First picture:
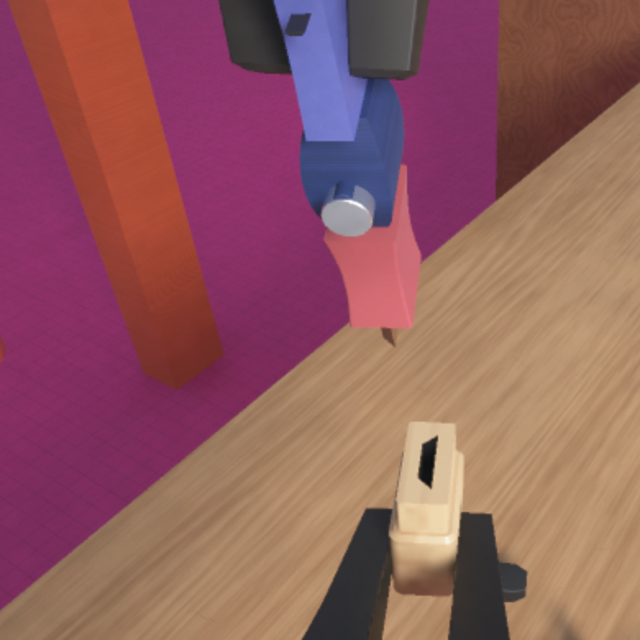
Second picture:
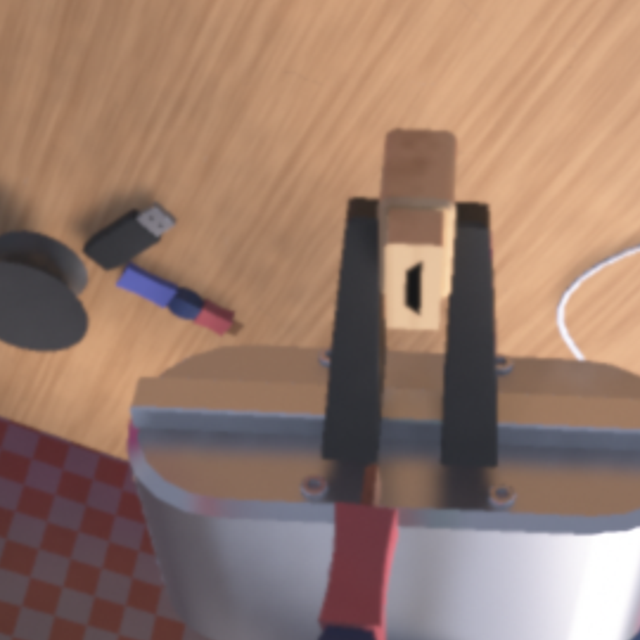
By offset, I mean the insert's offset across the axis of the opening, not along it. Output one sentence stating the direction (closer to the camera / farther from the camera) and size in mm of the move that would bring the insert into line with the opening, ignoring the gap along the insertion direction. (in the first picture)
Move it 2.3 mm farther from the camera.

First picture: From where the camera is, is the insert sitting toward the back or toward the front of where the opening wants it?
front

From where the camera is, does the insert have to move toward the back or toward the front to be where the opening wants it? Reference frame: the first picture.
back

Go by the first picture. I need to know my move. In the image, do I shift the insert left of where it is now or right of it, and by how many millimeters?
Right of it, 4.2 mm

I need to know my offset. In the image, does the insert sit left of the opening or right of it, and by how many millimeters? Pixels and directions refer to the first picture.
Left of it, 4.2 mm

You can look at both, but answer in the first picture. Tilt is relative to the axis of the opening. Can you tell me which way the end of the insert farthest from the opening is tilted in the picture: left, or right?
Left

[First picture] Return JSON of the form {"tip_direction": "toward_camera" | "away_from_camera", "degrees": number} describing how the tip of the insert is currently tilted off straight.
{"tip_direction": "away_from_camera", "degrees": 13}

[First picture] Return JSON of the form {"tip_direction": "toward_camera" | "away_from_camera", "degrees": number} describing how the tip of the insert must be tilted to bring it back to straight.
{"tip_direction": "toward_camera", "degrees": 13}
